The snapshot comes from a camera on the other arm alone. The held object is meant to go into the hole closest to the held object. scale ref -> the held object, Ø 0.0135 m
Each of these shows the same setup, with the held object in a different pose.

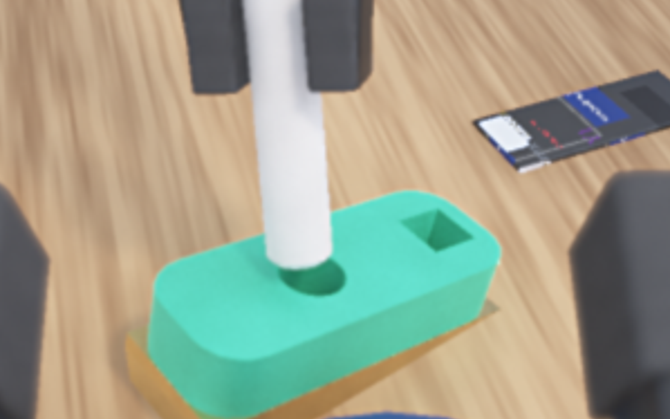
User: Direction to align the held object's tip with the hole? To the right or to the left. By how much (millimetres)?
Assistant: right, 3.2 mm
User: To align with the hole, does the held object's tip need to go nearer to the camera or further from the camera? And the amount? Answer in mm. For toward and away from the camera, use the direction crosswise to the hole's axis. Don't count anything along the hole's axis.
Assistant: further, 2.8 mm
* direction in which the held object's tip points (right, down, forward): [0.07, 0.92, 0.37]

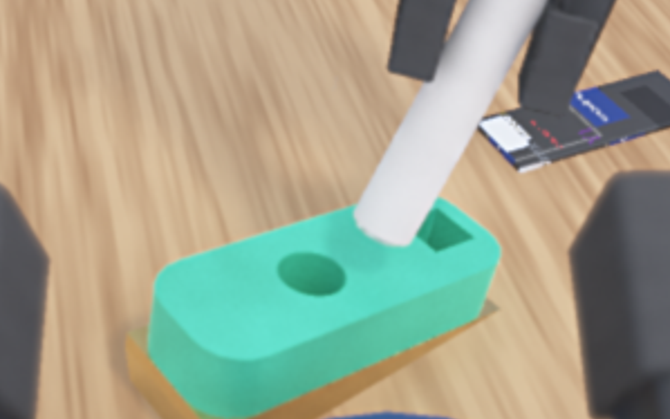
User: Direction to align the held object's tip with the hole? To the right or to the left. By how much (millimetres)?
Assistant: left, 11.7 mm
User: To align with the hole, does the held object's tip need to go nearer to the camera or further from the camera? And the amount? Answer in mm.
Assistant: nearer, 5.0 mm
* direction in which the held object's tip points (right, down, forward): [-0.44, 0.82, 0.38]

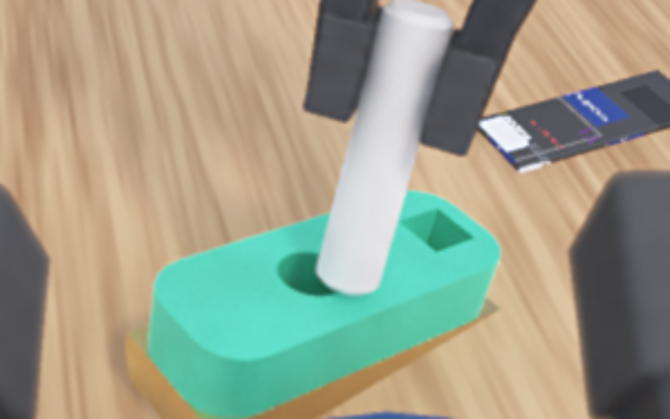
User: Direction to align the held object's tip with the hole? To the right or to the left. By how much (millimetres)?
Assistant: left, 7.5 mm
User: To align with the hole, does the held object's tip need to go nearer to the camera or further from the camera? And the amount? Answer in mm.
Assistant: further, 1.6 mm
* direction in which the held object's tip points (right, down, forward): [-0.21, 0.86, 0.46]

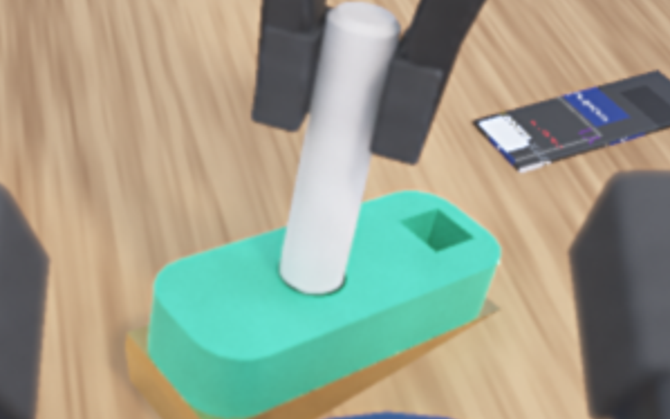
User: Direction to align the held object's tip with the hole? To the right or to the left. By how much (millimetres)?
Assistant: right, 0.2 mm
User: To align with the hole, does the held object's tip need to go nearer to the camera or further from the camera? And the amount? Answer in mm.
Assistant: further, 2.4 mm
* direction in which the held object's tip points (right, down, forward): [-0.17, 0.81, 0.56]

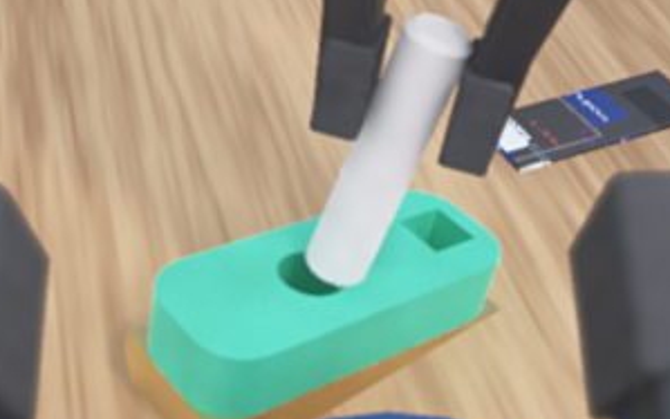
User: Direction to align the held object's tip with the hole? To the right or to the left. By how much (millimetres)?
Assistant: left, 4.3 mm
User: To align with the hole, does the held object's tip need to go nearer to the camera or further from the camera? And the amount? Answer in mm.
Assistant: nearer, 2.3 mm
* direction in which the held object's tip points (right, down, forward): [-0.31, 0.73, 0.61]

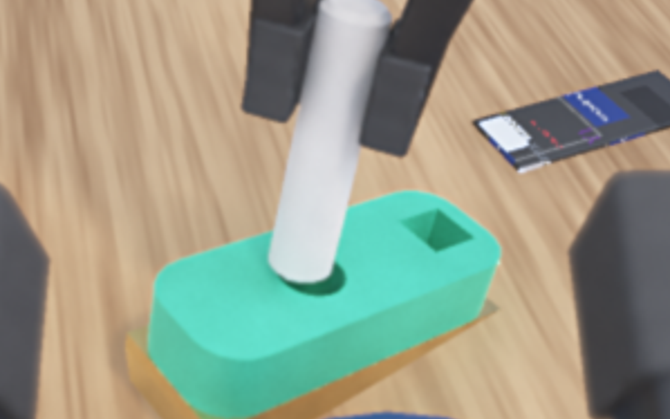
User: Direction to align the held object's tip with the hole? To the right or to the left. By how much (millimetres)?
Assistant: right, 3.0 mm
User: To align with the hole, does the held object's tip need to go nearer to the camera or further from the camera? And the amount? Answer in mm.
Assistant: further, 0.6 mm
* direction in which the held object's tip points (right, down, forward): [-0.19, 0.81, 0.56]
